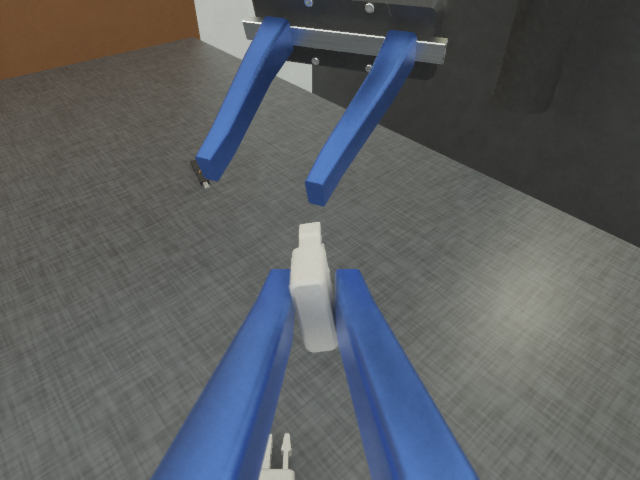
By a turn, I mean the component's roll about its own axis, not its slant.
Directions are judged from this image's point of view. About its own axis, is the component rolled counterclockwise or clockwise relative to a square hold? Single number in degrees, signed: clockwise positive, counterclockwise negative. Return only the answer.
-10
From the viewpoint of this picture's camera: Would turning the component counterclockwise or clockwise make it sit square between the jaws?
clockwise
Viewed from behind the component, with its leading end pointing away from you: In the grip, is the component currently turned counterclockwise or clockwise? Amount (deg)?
10° counterclockwise
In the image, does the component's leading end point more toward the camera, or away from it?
away
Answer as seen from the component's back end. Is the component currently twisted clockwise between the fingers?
no
